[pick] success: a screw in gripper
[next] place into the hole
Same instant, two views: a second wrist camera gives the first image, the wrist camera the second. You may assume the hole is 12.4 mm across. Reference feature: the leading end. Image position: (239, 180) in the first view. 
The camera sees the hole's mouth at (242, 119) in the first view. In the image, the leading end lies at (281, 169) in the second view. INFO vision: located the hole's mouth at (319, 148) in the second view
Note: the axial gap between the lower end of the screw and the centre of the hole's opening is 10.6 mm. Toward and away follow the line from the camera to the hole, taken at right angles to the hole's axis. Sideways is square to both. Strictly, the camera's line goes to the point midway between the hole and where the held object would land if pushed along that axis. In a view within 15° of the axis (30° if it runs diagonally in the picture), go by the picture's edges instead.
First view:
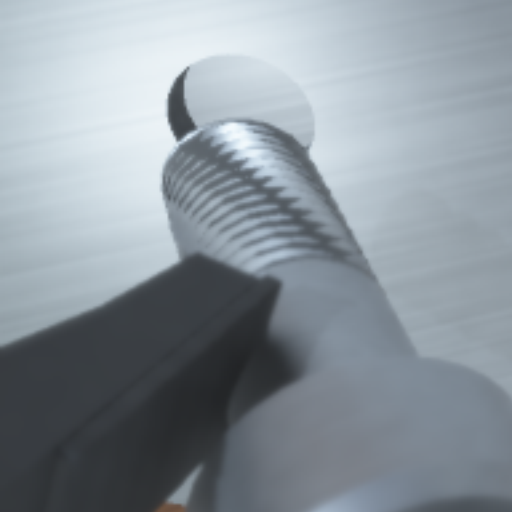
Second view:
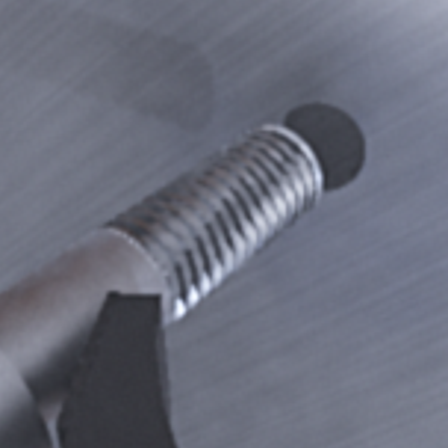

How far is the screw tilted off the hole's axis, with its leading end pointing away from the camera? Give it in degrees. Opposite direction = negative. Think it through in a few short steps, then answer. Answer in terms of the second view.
Leading end at (281, 169)
30 mm back along its center line: (103, 298)
If it were straight, that would be at (197, 301)
The difference has a component of 61.1 px away from the camera
At about 8.6 px/mm, that's 61.1 / 8.6 = 7.1 mm
Its tail end leans asin(7.1 / 30) = 14° that way, so its leading end points towards the camera
Answer: -14

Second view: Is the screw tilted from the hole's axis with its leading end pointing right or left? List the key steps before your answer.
Leading end at (281, 169)
30 mm back along its center line: (103, 298)
If it were straight, that would be at (197, 301)
The difference has a component of 86.9 px left
At about 11.07 px/mm, that's 86.9 / 11.07 = 7.9 mm
Its tail end leans asin(7.9 / 30) = 15° that way, so its leading end points right
Answer: Right
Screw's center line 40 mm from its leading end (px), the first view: (350, 442)
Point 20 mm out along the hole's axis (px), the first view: (179, 203)
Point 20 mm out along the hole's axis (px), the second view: (282, 213)
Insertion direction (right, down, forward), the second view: [0.24, -0.45, 0.86]
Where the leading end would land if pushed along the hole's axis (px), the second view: (301, 139)
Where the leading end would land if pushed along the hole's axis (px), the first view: (266, 138)
